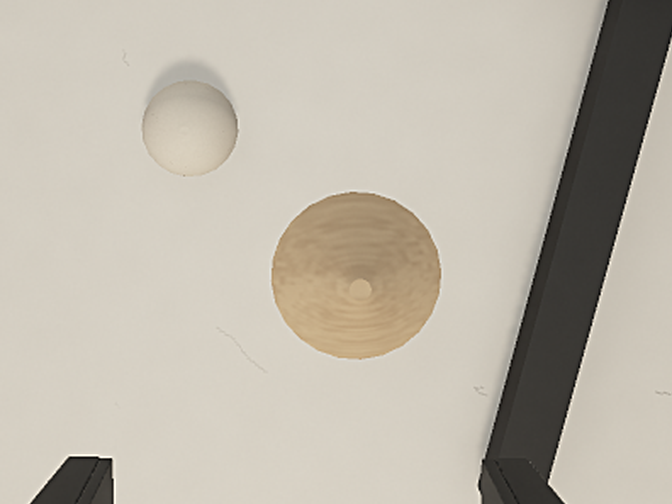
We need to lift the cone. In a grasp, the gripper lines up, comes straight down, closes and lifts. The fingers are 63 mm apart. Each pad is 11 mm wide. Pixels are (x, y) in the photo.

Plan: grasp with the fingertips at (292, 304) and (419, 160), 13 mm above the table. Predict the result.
It slips out as the fingers close.
